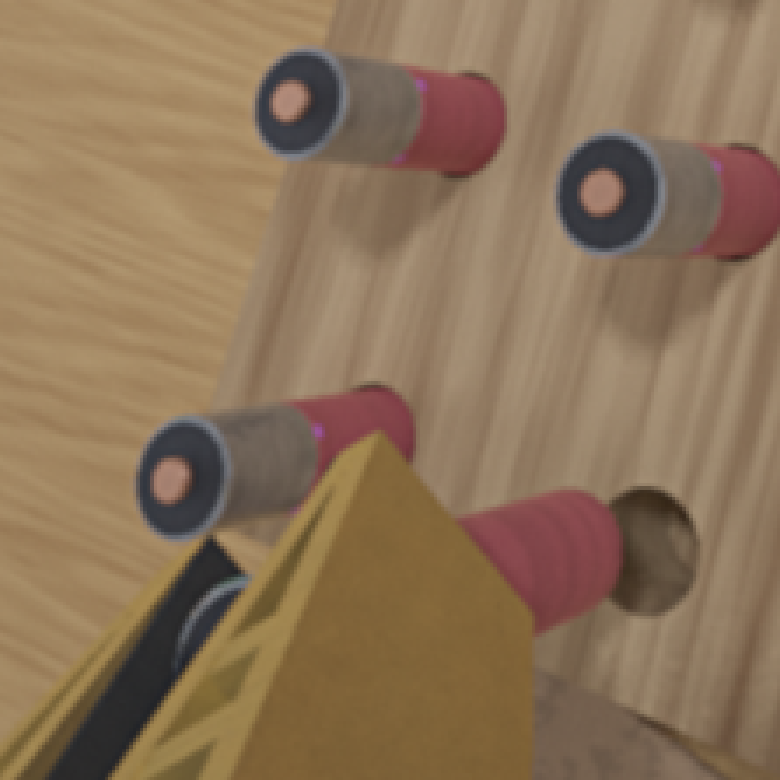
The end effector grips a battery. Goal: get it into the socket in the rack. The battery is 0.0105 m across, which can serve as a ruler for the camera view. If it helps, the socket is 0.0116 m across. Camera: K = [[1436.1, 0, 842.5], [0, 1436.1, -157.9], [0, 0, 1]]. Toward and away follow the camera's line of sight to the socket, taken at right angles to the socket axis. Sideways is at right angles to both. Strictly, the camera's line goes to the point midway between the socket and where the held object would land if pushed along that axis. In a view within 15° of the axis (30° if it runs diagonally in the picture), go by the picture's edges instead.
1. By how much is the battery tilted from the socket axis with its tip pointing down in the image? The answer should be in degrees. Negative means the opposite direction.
0

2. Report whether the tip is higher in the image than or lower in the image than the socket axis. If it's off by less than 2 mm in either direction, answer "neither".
higher

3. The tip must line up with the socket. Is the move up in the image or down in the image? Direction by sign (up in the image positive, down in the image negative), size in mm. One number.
-2

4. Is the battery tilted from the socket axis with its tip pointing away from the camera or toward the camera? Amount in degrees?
away, 3°

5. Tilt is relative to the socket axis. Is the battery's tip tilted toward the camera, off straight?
No.
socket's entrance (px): (645, 551)
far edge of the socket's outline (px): (594, 571)
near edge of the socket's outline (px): (696, 530)
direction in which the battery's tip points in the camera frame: [0.28, 0.28, 0.92]

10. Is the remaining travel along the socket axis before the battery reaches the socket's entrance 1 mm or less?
no
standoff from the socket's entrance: 13 mm
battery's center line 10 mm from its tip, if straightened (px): (509, 574)
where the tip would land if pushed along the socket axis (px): (634, 525)
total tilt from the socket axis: 3°
